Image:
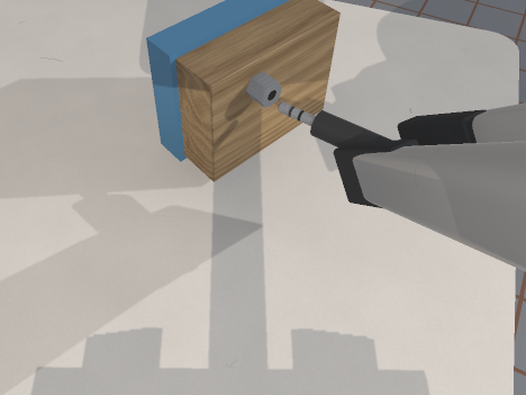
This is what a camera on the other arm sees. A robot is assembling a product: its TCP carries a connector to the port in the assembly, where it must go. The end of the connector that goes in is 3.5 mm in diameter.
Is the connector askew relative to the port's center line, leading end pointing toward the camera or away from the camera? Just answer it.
toward
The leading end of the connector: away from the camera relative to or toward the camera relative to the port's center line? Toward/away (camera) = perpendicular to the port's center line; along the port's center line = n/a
away
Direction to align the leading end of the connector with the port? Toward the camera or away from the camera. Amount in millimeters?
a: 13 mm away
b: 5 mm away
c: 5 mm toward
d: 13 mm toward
c
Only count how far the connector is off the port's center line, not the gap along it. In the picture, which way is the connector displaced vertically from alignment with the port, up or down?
Down
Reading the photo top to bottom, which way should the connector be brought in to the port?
Toward the top
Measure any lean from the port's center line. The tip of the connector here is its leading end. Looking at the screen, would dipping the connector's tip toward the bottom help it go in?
No
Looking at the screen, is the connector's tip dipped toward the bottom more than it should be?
Yes
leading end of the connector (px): [280, 106]
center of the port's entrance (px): [271, 95]
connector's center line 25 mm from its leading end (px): [349, 137]
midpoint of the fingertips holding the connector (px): [384, 158]
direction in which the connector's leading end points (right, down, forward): [-0.78, -0.41, 0.47]
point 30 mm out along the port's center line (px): [344, 147]
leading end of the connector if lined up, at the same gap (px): [276, 98]
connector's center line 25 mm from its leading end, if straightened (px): [339, 149]
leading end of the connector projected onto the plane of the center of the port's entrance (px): [275, 103]
